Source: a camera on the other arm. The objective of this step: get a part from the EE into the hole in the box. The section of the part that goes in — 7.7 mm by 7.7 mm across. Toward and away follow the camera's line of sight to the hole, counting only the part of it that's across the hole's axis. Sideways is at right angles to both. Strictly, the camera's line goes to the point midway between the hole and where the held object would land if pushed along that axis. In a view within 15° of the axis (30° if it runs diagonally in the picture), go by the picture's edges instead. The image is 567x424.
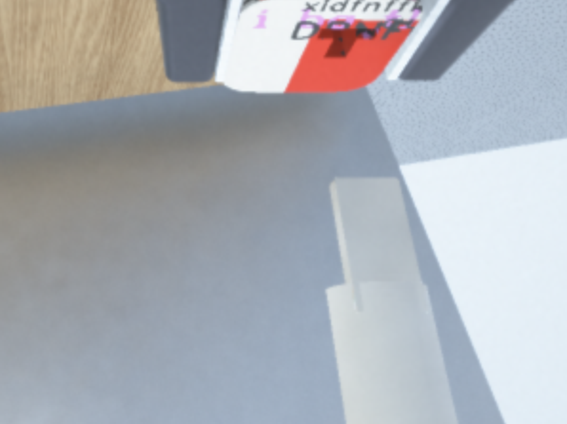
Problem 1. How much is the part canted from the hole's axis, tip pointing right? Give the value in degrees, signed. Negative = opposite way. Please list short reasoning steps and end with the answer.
Tip at (356, 187)
20 mm back along its center line: (390, 367)
If it were straight, that would be at (390, 367)
The difference has a component of 0.0 px right
At about 9.71 px/mm, that's 0.0 / 9.71 = 0.0 mm
Its back end leans asin(0.0 / 20) = 0° that way
Answer: 0
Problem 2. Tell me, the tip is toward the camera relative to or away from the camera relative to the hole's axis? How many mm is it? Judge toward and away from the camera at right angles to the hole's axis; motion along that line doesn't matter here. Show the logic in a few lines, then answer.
Tip at (356, 187), hole at (342, 43)
Gap along the axis ≈ 20.0 mm
Pushed straight in, it lands at (330, 48)
Its miss has a component of 2.6 px away from the camera
Scale that way ≈ 3.4 px/mm
Offset = 2.6 / 3.4 = 0.8 mm
Answer: 0.8 mm away
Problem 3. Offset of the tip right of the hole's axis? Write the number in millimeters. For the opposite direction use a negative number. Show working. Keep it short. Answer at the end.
Tip at (356, 187), hole at (342, 43)
Gap along the axis ≈ 20.0 mm
Pushed straight in, it lands at (330, 48)
Its miss has a component of 12.7 px left
Scale that way ≈ 7.46 px/mm
Offset = 12.7 / 7.46 = 1.7 mm
Answer: -1.7
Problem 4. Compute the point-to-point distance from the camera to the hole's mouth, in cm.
9.4 cm
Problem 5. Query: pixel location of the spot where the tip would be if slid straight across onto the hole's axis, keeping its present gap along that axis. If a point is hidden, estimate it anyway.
(370, 184)
